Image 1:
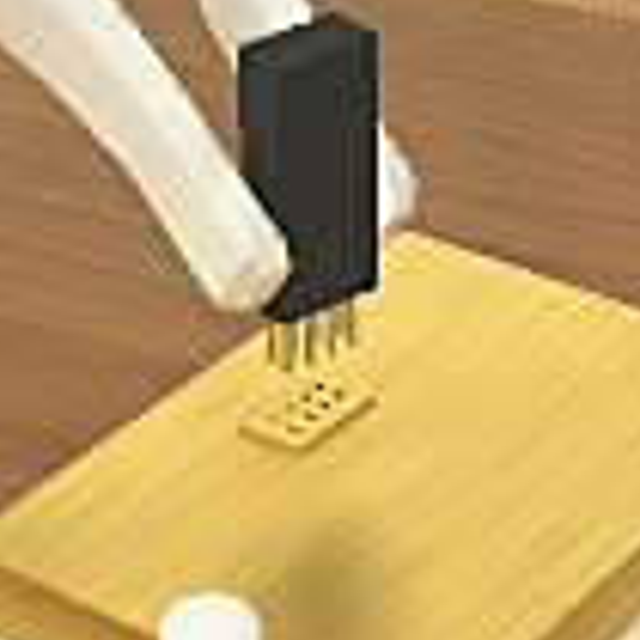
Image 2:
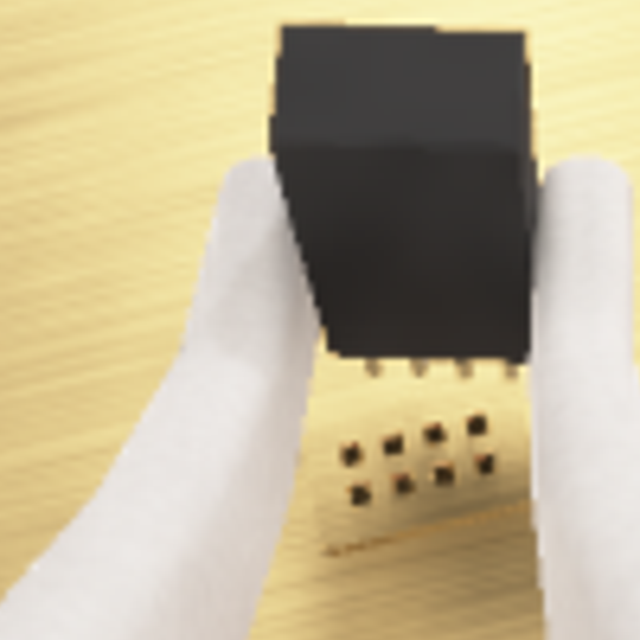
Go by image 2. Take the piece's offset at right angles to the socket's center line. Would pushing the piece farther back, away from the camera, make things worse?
Yes
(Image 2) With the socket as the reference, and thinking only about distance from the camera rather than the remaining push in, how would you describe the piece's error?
Further from the camera than the target
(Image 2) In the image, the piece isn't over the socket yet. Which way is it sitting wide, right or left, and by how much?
Right, 2.9 mm
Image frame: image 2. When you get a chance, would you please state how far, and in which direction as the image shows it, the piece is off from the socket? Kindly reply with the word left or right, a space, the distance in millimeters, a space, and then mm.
right 2.9 mm
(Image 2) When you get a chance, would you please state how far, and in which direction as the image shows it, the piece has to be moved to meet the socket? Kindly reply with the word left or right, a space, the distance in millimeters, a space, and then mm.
left 2.9 mm
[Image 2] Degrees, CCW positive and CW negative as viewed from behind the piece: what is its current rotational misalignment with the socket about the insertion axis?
-16.1°
